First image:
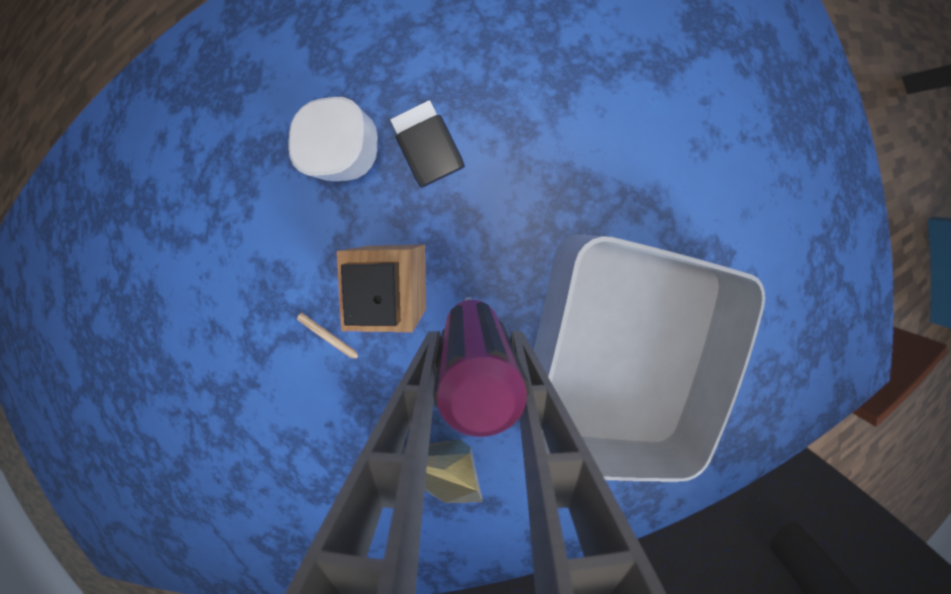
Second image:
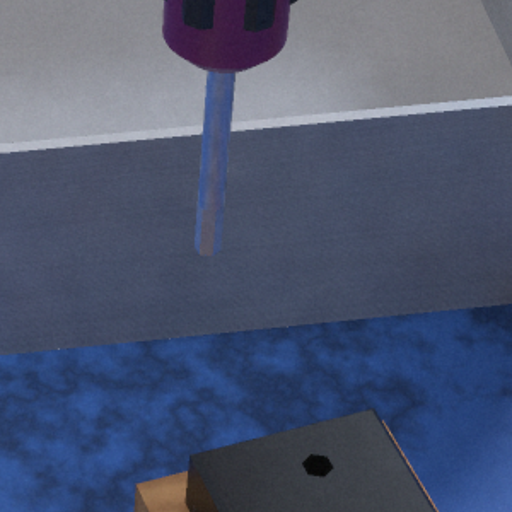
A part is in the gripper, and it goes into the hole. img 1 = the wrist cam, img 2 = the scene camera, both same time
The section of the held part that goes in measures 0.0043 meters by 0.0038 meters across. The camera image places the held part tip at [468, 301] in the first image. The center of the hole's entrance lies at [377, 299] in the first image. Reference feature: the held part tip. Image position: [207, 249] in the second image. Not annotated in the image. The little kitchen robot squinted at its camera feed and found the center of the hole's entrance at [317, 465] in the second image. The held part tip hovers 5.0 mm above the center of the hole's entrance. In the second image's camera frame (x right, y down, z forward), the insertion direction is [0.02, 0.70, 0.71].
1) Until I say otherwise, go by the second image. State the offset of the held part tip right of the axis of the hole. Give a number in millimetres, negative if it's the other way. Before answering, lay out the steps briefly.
Leading end at [207, 249], hole at [317, 465]
Gap along the axis ≈ 5.0 mm
Pushed straight in, it lands at [205, 271]
Its miss has a component of 134.7 px left
Scale that way ≈ 6.42 px/mm
Offset = 134.7 / 6.42 = 21.0 mm
Answer: -21.0

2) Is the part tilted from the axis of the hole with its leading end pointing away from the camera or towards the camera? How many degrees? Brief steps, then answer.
If it were straight, the part would be seen about 46° from end-on
It's seen about 49° from end-on
Its tail end leans 49 - 46 = 3° away from the camera, so its leading end points towards the camera
Answer: 3° towards

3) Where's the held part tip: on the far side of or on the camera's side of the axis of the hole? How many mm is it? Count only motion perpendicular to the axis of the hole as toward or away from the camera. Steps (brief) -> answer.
The second image: leading end at [207, 249], hole at [317, 465]
The first image: leading end at [468, 301], hole at [377, 299]
Let g be the gap along the axis, d the offset away from the second image's camera, and s the offset to the right in the second image
s ≈ -21.0 mm
In the second image it looks 31.8 mm out along the axis: 0.66 g + 0.75 d + 0.03 s = 31.8
In the first image it looks 25.5 mm across the axis (down is positive): 0.9 d + 0.44 s = 25.5
Solving: g = 5.3 mm, d = 38.6 mm
Answer: 38.6 mm to the far side
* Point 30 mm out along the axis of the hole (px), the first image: [359, 313]
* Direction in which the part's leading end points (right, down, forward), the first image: [-0.04, -0.19, 0.98]
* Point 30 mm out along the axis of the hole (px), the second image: [339, 327]
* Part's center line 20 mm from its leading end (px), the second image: [215, 153]
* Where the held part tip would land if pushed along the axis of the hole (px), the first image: [468, 299]
